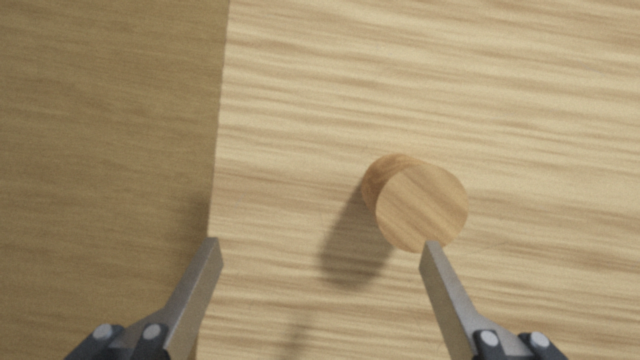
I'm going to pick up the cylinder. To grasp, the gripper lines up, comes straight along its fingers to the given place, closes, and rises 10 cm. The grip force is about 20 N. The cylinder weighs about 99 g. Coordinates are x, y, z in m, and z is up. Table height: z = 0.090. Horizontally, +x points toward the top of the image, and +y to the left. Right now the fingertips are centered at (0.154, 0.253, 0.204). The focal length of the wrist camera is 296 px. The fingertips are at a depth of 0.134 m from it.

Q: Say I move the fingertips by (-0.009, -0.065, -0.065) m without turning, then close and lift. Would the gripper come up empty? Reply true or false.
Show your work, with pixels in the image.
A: Open fingertips: (350, 224) and (485, 226)
Their height above the table: 0.050 m
Way in: clear.
The fingers overlap it by 0.022 m from their tips.
Width at the pads: 0.051 m
Once gripped, the pads press on it about 20° from head-on.
Weight: about 99 g
Center of mass: (406, 196)
The pads can hold that.
Answer: false
